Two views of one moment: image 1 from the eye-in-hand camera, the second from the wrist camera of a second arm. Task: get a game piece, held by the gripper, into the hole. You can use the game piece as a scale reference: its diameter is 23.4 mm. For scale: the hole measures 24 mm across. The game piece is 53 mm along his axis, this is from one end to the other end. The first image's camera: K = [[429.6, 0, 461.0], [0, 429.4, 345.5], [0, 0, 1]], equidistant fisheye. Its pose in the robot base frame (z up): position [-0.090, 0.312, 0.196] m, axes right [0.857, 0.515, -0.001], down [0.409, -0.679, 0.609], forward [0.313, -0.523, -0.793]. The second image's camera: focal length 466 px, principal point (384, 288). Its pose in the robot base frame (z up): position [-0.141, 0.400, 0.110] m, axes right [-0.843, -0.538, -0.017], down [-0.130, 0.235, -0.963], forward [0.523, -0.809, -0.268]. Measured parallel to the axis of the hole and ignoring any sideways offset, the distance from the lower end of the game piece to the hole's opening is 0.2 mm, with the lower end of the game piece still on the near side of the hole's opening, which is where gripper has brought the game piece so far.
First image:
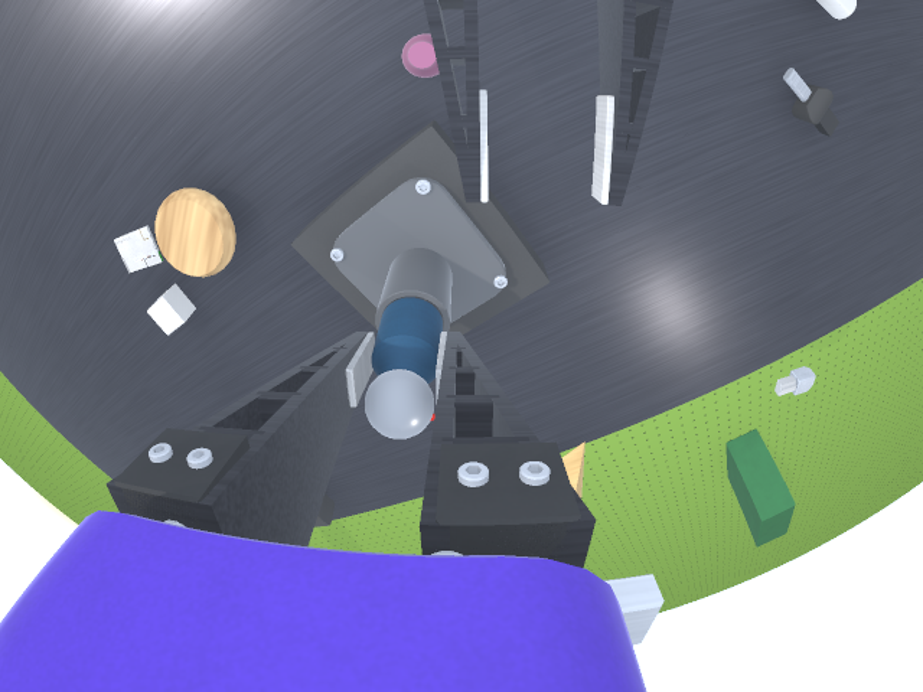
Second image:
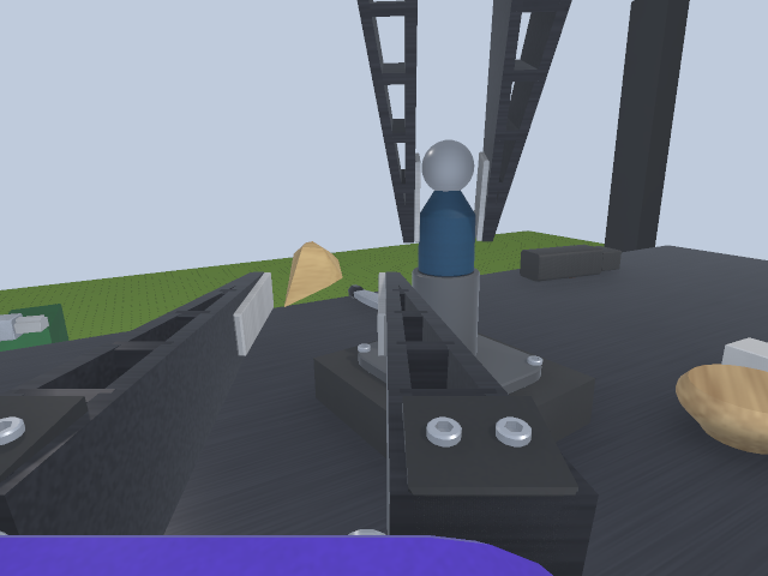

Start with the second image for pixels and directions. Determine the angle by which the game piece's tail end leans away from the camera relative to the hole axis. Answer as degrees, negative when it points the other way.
0

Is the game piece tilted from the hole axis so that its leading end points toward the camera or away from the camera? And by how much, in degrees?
0 degrees
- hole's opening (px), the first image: (412, 323)
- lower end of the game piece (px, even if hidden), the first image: (412, 323)
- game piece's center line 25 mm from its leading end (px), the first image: (405, 366)
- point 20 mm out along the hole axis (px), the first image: (406, 356)
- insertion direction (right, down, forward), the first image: [0.00, -0.61, 0.79]
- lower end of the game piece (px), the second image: (446, 270)
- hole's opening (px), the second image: (445, 270)
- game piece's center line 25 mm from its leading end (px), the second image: (447, 211)
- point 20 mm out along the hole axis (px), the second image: (446, 223)
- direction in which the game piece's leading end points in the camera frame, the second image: [0.02, 0.96, 0.27]
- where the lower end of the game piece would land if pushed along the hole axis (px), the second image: (446, 270)
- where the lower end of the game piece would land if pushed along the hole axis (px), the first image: (412, 323)
